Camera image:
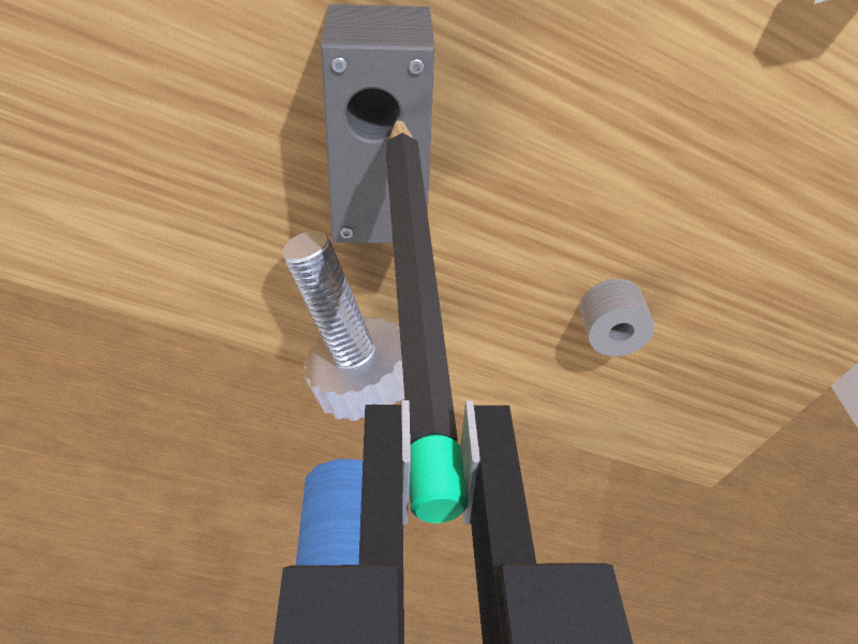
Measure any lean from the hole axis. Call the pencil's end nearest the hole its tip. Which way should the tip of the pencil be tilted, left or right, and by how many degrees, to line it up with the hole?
Right, 3 degrees

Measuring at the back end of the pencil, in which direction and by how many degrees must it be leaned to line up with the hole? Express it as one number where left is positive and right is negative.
+3°

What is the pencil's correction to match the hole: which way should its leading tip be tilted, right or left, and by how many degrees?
Right, 3 degrees

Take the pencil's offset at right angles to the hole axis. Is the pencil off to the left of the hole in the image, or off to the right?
It's off to the right.

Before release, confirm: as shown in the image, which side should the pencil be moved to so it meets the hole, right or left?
Left

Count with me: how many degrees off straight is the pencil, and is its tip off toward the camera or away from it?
5 degrees, toward the camera.

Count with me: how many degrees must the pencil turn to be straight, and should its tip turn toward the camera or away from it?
5 degrees, away from the camera.
